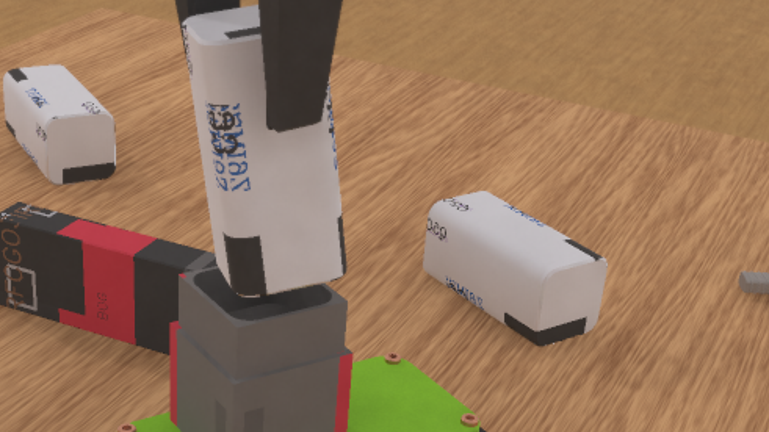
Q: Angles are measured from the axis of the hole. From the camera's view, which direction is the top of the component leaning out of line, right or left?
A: Left
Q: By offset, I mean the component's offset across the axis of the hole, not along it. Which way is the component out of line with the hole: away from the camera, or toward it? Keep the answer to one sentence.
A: It is out of line toward the camera.
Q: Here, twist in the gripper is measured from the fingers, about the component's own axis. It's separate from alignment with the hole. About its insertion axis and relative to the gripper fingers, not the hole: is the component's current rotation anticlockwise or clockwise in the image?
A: clockwise
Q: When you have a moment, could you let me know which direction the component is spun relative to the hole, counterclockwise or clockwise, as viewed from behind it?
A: Clockwise
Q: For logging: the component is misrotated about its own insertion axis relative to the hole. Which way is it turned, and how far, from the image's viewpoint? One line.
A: clockwise 15.4 degrees
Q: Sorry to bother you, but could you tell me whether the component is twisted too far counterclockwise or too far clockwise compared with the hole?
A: Clockwise
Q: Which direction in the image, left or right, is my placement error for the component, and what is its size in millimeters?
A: Right, 5 mm
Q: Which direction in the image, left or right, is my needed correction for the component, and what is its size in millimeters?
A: Left, 5 mm
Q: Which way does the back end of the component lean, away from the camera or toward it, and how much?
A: Away from the camera, 2.6 degrees.
